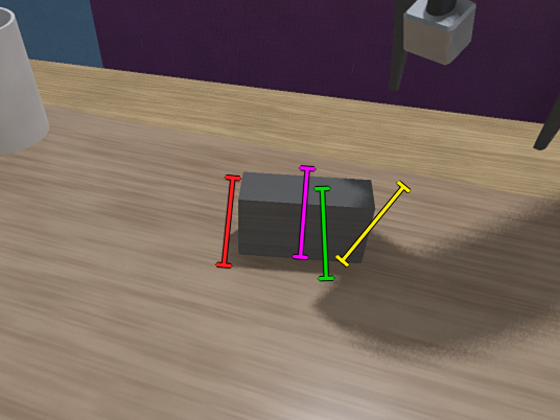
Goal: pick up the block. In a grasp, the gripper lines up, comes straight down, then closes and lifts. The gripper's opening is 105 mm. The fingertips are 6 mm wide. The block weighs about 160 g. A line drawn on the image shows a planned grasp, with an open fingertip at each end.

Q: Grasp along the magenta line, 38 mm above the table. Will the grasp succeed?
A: Yes.
